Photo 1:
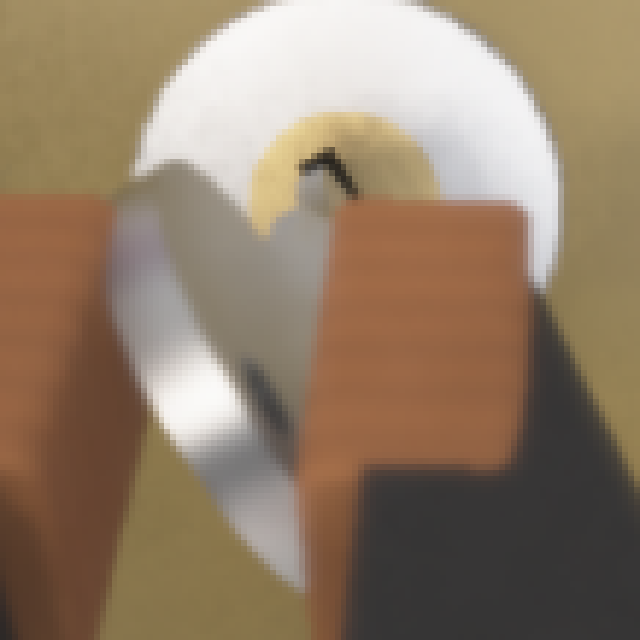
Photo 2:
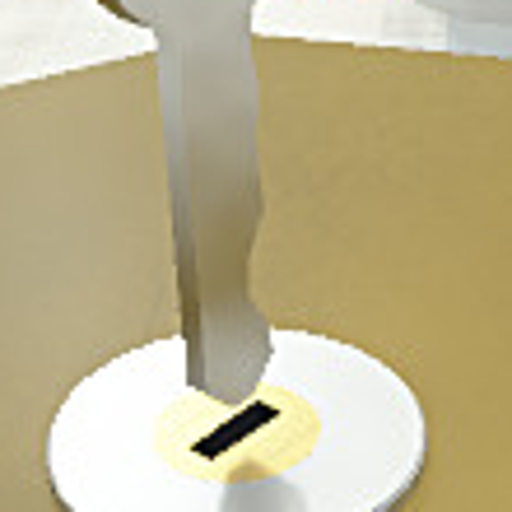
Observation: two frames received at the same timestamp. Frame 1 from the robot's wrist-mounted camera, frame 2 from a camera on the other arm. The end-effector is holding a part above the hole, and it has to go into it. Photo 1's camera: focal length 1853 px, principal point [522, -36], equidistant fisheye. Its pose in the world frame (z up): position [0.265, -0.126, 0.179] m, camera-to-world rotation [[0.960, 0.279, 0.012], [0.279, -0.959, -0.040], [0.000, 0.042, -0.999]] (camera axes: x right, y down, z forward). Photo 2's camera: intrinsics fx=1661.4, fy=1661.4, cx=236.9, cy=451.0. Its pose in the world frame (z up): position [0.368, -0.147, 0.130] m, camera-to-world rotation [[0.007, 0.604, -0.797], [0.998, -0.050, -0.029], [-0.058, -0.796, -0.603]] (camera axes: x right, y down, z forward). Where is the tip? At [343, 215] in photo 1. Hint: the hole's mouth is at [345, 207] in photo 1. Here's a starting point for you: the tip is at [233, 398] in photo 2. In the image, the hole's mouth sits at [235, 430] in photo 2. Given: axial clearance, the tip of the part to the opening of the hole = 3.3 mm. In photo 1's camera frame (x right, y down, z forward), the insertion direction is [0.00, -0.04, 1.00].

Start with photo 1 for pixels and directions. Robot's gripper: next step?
It's lined up and straight, so slide it straight in.
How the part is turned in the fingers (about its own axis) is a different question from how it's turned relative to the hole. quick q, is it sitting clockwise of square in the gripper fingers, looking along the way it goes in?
no
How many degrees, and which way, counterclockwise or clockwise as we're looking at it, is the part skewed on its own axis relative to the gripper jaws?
30.3 degrees counterclockwise
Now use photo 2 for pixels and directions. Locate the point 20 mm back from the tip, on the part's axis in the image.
[217, 174]
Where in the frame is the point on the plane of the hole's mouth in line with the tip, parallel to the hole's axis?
[236, 431]
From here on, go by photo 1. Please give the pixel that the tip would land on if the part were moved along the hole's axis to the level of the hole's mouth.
[347, 207]
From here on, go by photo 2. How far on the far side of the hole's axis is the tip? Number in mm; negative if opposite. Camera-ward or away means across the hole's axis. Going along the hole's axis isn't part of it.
-0.2
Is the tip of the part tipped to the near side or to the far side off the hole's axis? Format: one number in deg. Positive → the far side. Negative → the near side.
0.0
